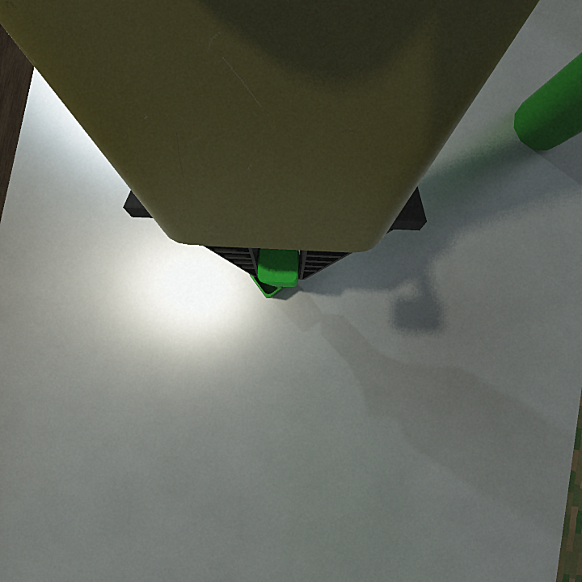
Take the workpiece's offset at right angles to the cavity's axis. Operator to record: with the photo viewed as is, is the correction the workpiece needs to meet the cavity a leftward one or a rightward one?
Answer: Leftward
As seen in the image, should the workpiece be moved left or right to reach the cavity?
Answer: Left
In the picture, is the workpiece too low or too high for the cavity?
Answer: It's too high in the picture.
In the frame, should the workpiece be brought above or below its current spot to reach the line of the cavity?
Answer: Below
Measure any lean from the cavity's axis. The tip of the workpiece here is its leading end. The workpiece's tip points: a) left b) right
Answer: b
